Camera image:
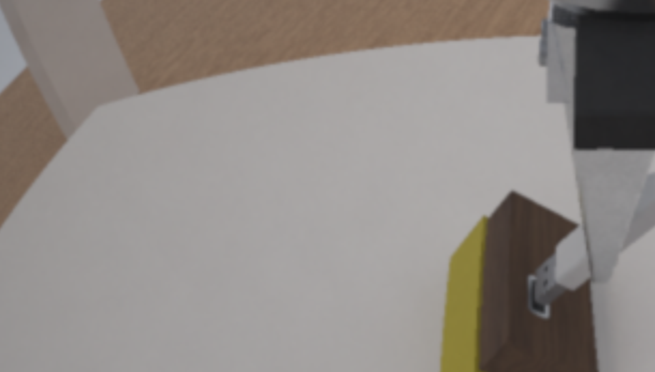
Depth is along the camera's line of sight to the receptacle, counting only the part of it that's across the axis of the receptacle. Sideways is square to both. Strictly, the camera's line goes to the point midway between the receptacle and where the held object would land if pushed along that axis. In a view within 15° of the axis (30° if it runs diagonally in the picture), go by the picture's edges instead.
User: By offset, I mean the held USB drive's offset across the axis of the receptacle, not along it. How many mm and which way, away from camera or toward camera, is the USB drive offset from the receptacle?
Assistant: 1.8 mm away from the camera.

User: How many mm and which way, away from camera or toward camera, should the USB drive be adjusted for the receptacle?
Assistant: 1.8 mm toward the camera.

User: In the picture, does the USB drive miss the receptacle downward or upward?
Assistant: It misses upward in the picture.

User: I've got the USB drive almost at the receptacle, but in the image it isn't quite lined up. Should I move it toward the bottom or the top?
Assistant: bottom

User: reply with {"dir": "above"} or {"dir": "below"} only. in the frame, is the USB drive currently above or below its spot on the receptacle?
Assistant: {"dir": "above"}

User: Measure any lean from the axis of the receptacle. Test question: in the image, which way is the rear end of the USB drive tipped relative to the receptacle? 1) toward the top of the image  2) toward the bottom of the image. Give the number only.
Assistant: 2

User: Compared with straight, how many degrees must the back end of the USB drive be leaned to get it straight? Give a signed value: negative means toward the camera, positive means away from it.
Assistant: +4°

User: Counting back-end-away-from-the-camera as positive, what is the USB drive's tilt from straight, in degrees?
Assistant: -4 degrees
